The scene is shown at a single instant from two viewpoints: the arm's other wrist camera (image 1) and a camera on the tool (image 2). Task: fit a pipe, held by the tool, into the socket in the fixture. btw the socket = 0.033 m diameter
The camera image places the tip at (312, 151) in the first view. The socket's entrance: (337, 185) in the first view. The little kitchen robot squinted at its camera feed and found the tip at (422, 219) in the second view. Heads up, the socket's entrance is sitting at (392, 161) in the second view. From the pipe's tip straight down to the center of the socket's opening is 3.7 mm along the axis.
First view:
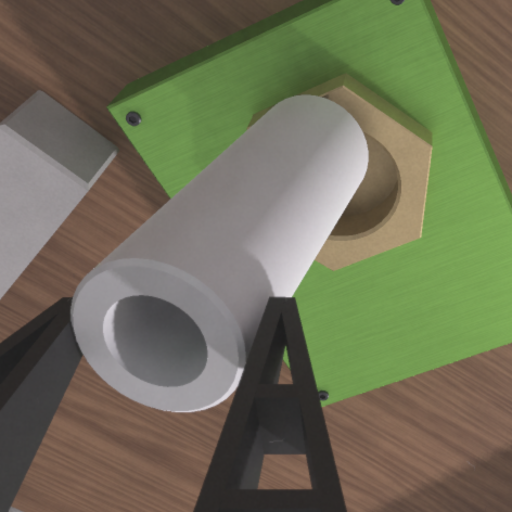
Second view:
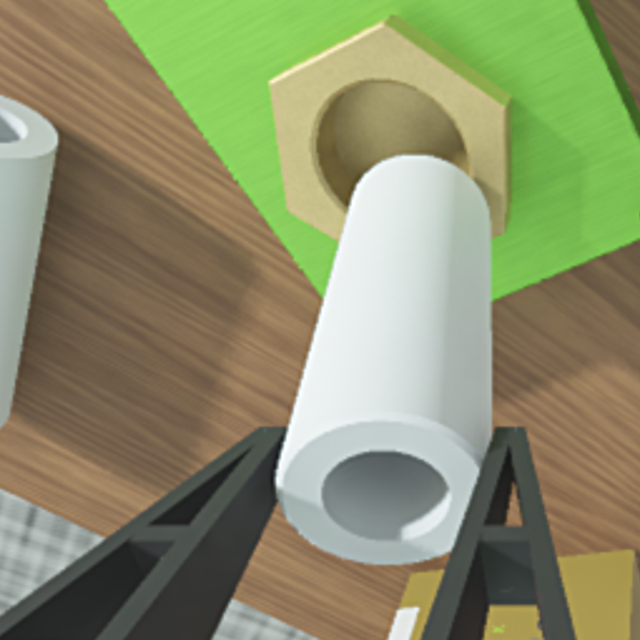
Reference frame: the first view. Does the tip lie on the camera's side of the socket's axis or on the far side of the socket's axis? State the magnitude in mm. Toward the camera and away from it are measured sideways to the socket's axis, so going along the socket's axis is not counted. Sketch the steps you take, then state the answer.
The first view: tip at (312, 151), socket at (337, 185)
The second view: tip at (422, 219), socket at (392, 161)
Let g be the gap along the axis, d the offset away from the first view's camera, and s the offset to the right in the first view
s ≈ -8.6 mm
In the first view it looks -7.4 mm out along the axis: 0.46 g + 0.89 d + 0.04 s = -7.4
In the second view it looks 5.8 mm out along the axis: 0.41 g - 0.8 d + 0.43 s = 5.8
Solving: g = 3.8 mm, d = -9.9 mm
Answer: camera's side, 9.9 mm

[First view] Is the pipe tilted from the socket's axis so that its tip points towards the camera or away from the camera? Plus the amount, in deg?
away, 1°

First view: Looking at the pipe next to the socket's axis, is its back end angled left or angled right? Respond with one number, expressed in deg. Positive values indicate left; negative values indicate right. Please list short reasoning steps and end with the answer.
Tip at (312, 151)
50 mm back along its center line: (244, 234)
If it were straight, that would be at (284, 250)
The difference has a component of 42.9 px left
At about 4.93 px/mm, that's 42.9 / 4.93 = 8.7 mm
Its back end leans asin(8.7 / 50) = 10° that way, so its tip points right
Answer: 10
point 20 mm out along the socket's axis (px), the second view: (366, 194)
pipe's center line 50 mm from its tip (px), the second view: (406, 342)
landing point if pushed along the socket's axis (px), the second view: (425, 213)
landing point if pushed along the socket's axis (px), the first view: (314, 145)
